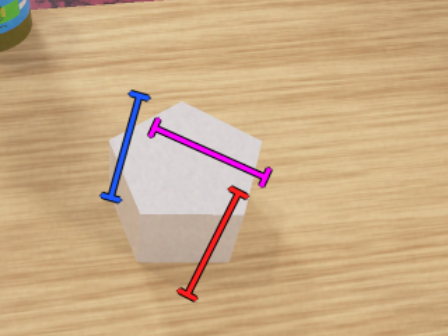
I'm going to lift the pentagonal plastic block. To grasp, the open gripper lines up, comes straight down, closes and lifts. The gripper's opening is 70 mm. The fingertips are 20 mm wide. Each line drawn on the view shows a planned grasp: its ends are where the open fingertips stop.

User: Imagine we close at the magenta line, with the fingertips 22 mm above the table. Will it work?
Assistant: Yes.
